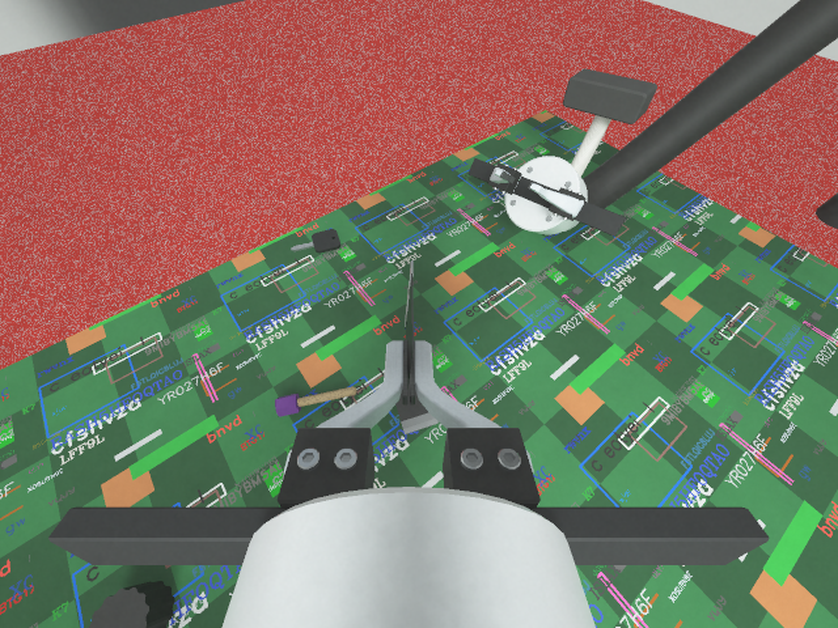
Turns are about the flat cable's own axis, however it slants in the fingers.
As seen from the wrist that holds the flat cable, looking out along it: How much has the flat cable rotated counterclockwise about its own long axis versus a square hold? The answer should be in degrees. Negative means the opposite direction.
-5

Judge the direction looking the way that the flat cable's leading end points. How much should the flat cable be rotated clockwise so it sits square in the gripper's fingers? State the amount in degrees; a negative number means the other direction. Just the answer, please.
-5
